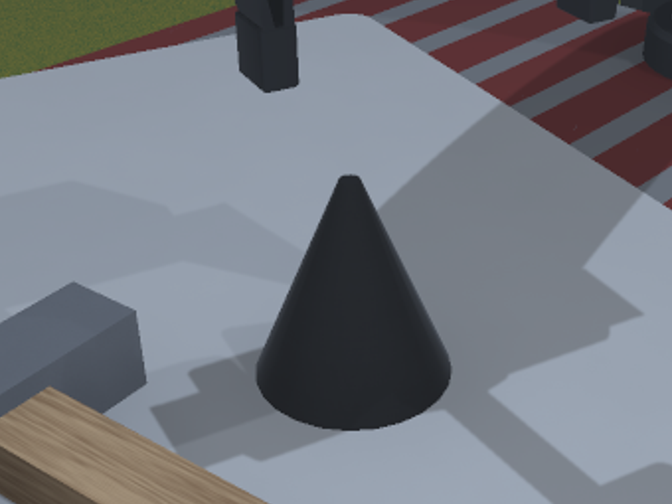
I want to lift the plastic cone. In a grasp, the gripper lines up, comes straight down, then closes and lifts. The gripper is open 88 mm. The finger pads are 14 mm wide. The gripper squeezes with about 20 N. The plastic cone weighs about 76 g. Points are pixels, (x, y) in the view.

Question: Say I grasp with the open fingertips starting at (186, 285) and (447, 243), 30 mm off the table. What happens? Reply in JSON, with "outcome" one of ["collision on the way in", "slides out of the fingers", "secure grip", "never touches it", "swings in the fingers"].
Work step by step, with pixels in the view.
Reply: Way in: clear.
The fingers overlap it by 17 mm from their tips.
They meet a corner or a slope.
That's too steep for friction to hold.
Answer: {"outcome": "slides out of the fingers"}
